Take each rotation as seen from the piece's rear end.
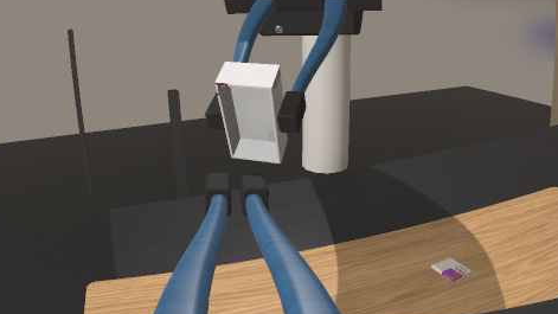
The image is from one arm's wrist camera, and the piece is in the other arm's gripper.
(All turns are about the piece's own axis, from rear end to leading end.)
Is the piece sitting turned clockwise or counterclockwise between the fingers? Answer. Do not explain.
counterclockwise
